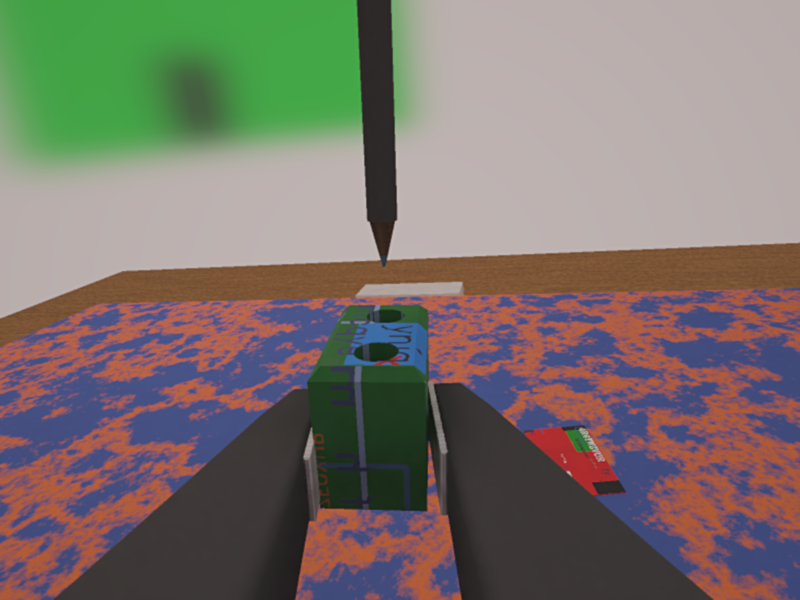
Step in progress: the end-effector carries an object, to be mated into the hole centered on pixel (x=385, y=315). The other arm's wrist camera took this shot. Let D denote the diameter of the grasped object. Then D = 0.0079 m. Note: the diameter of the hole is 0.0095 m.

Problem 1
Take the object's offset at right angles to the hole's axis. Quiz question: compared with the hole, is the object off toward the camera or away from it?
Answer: Away from it

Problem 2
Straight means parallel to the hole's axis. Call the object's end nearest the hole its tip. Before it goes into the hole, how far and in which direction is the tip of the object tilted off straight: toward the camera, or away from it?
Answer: 3° toward the camera

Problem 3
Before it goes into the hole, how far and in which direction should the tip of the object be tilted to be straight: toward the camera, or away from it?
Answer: 3° away from the camera

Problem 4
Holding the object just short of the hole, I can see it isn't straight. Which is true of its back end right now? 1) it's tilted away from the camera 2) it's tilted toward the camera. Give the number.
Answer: 1
